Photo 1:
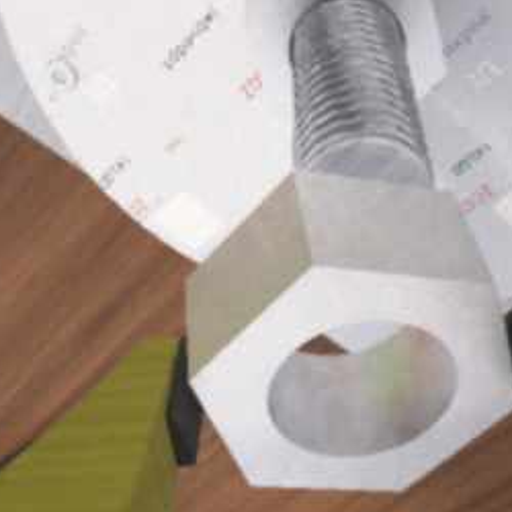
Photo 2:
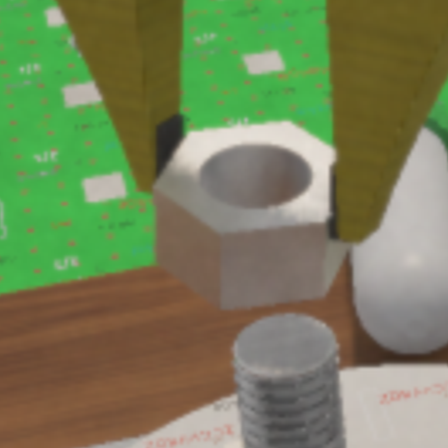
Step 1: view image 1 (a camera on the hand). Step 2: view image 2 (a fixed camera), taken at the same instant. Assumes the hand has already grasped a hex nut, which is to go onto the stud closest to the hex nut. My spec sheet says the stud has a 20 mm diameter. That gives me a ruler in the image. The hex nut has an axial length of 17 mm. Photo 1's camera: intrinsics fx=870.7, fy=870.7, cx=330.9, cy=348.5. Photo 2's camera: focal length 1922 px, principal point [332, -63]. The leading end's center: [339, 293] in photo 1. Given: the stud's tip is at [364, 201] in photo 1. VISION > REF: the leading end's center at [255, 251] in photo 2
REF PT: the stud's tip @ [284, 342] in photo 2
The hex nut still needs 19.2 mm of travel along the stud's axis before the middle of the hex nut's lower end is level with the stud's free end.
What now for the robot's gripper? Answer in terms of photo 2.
Tilt the hex nut's tail end 5° left and 4° away from the camera, pivoting on its leading end. Move the hex nut 3.4 mm right and 2.6 mm toward the camera. Then slide it straight on.
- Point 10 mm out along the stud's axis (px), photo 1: [369, 245]
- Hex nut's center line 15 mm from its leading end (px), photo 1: [360, 380]
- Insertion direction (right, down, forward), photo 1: [-0.04, -0.69, 0.72]
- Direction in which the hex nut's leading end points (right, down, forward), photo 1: [-0.15, -0.68, 0.72]
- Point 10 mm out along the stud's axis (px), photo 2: [279, 298]
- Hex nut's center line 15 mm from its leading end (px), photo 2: [255, 184]
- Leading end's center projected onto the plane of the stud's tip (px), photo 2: [264, 336]
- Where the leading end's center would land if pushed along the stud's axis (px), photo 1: [333, 202]
